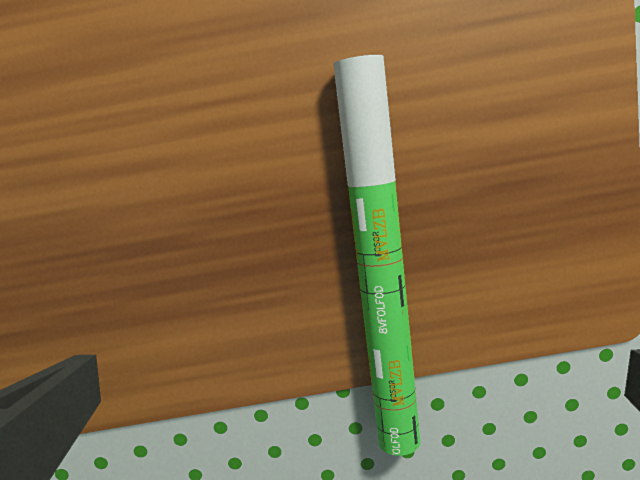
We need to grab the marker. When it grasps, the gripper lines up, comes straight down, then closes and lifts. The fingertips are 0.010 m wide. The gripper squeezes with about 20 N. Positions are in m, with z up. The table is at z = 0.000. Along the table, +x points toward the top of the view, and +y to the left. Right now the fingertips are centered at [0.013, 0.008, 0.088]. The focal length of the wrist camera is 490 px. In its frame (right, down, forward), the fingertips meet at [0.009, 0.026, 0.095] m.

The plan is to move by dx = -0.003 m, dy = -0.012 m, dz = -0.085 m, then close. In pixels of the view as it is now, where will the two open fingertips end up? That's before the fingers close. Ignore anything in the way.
[232, 270] and [512, 268]

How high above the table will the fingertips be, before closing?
0.003 m

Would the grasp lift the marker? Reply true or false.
true

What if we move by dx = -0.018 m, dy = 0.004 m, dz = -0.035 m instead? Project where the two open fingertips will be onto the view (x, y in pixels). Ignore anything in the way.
[146, 375] and [522, 371]

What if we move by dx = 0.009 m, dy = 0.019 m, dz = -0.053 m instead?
[106, 263] and [453, 261]
